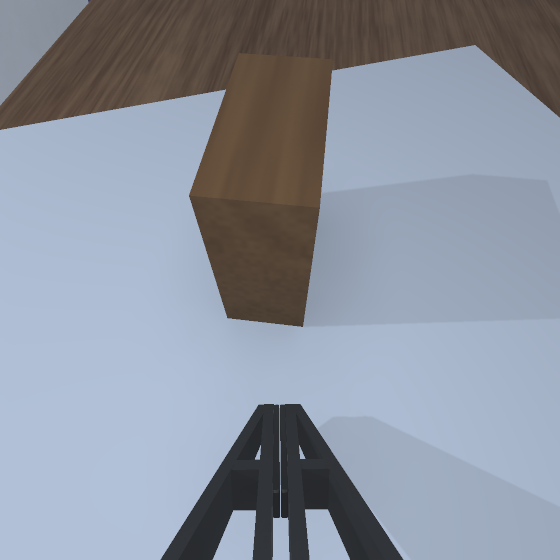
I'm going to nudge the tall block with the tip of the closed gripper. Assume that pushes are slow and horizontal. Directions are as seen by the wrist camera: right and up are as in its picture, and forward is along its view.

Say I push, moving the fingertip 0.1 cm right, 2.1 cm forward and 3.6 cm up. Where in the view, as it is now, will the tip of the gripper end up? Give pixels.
(282, 296)

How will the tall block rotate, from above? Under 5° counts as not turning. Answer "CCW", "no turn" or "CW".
no turn

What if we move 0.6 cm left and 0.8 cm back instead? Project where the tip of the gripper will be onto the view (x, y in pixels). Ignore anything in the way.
(259, 425)
